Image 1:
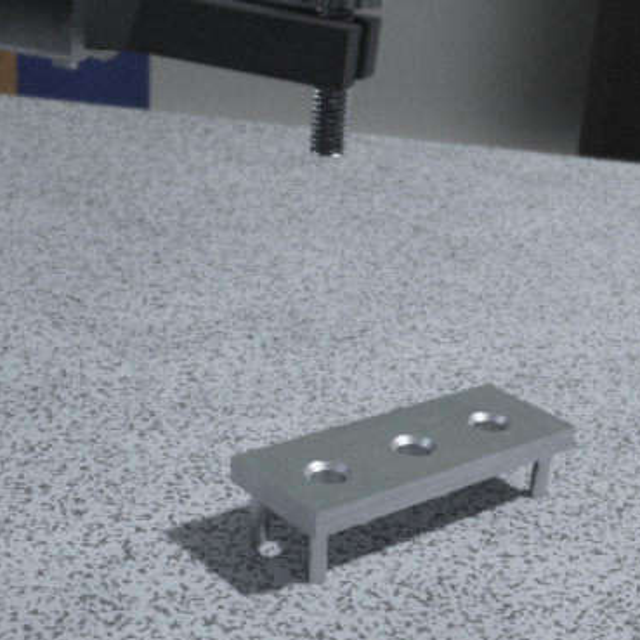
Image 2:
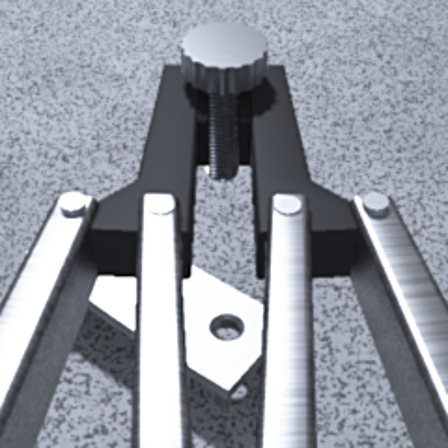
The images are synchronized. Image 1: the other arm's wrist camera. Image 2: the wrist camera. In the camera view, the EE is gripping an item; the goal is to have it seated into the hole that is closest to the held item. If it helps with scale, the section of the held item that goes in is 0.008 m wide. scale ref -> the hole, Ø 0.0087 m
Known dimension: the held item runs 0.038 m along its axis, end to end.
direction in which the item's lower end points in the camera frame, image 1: [-0.10, 0.91, 0.41]
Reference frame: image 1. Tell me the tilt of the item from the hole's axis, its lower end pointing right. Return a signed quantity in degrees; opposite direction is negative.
0
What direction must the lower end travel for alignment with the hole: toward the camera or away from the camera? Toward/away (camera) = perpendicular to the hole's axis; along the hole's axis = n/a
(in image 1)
toward
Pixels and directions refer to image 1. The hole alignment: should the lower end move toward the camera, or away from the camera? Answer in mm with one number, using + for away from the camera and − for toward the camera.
-3.4
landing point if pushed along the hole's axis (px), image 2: (220, 341)
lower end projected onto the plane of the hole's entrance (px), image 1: (307, 464)
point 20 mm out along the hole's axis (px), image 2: (227, 290)
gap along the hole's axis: 75.5 mm
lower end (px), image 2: (222, 172)
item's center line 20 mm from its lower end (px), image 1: (333, 58)
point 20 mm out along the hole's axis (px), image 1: (333, 396)
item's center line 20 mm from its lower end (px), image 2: (223, 108)
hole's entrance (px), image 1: (328, 472)
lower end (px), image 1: (327, 153)
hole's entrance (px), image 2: (226, 327)
